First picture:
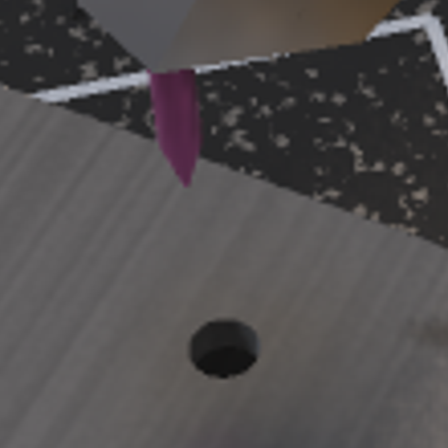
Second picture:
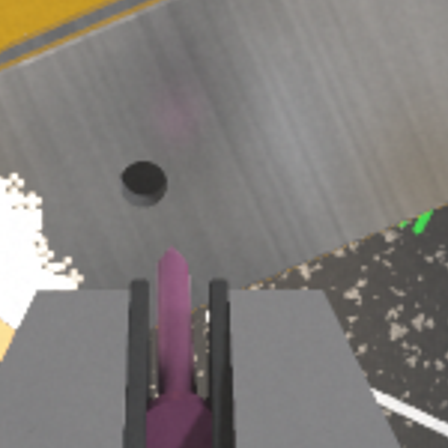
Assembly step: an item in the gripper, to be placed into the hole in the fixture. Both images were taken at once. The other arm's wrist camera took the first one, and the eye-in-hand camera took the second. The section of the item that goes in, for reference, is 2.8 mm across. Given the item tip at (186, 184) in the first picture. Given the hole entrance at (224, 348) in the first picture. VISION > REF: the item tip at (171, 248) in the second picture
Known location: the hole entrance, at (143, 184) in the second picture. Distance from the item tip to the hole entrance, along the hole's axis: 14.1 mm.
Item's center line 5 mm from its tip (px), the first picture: (179, 130)
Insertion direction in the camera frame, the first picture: [0.02, 0.53, 0.84]
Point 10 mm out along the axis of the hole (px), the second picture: (140, 224)
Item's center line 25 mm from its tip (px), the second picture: (177, 404)
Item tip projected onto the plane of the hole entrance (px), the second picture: (172, 189)
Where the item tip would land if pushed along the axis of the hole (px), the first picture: (203, 317)

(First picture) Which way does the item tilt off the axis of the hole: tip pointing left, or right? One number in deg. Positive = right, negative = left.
0.2

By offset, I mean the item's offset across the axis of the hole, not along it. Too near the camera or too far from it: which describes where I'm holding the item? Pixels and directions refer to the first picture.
Too far from it.

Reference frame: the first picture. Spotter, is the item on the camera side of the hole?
No

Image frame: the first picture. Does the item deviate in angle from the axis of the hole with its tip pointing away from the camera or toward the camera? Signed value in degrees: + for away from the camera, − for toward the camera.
-1.4

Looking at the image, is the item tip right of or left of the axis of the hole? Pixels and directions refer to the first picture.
Left
